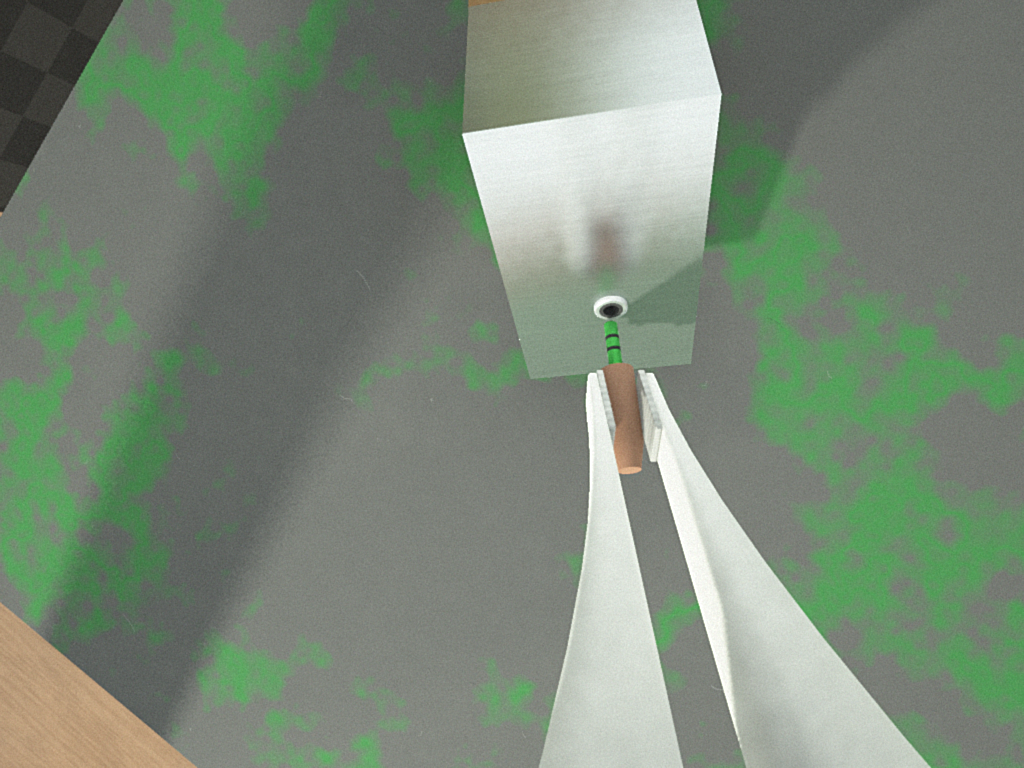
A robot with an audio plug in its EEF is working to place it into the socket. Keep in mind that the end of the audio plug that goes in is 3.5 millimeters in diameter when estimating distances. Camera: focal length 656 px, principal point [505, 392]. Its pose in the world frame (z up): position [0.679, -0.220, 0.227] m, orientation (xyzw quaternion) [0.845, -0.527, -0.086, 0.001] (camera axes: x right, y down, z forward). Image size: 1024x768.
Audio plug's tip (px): [610, 322]
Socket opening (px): [611, 310]
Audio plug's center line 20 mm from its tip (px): [619, 391]
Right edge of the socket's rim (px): [619, 309]
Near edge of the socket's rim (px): [610, 305]
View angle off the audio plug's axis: 61°
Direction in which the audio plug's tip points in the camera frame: [-0.05, -0.91, 0.41]
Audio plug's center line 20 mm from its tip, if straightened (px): [616, 387]
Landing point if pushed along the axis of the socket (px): [609, 318]
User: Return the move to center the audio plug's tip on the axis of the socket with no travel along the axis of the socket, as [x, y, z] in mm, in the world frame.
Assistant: [2.0, 0.7, 2.8]
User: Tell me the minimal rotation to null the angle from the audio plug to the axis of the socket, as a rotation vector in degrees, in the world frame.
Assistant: [-5, 6, -1]
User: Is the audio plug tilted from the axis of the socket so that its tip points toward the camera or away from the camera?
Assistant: Toward
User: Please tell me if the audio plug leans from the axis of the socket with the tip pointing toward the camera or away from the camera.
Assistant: Toward
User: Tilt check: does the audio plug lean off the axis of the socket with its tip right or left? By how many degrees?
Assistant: 1° left
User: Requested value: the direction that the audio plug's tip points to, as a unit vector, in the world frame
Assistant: [0.73, 0.48, -0.48]
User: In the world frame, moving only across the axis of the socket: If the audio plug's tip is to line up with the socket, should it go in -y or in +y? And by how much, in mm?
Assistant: 0.7 mm +y
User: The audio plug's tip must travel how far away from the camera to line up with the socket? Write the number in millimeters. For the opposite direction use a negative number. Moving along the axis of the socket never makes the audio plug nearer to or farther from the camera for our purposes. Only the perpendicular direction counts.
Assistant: -3.4
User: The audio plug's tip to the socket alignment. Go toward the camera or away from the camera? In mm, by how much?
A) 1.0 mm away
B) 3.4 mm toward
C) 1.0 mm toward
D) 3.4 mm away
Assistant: B
